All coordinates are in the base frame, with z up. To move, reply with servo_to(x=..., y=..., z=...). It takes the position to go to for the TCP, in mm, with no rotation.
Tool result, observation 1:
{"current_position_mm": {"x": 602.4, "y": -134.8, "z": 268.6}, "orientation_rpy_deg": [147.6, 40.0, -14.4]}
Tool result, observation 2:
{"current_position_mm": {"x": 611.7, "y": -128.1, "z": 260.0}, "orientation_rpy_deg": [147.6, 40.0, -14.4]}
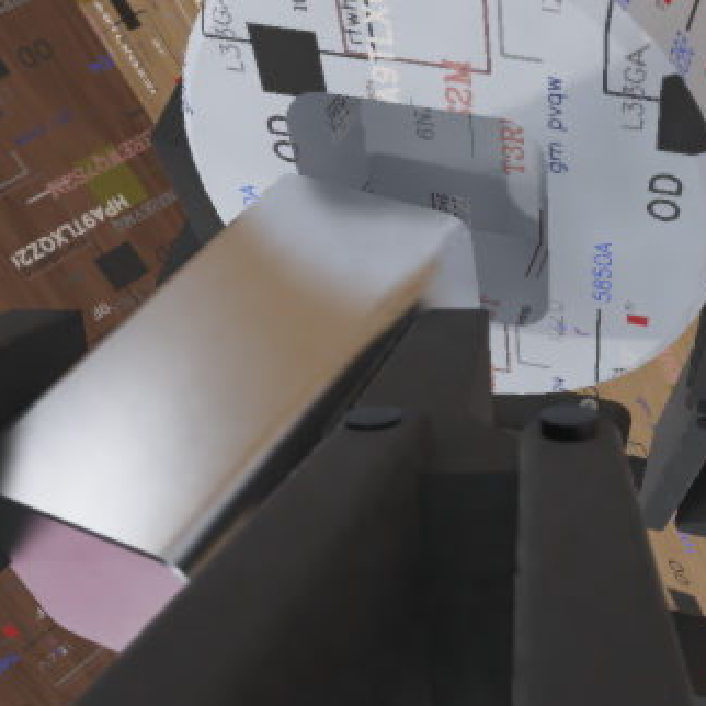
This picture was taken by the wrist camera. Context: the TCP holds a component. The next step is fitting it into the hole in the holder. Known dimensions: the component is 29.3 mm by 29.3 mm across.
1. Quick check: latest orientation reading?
[147.6, 40.0, -14.4]
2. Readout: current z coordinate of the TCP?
260.0 mm
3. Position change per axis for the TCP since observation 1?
{"x": 9.3, "y": 6.7, "z": -8.6}
